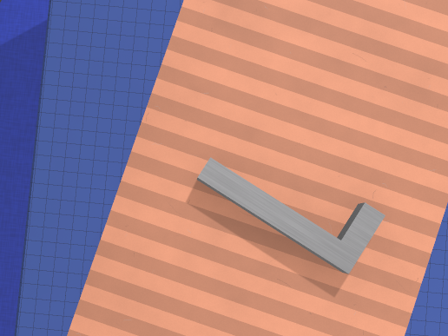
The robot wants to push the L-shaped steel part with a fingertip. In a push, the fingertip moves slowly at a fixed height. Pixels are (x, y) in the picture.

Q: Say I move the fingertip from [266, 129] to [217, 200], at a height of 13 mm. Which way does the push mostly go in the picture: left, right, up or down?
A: down

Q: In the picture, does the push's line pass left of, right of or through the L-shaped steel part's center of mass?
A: Left of it

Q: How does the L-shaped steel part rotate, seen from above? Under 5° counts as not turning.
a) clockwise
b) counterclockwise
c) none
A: b
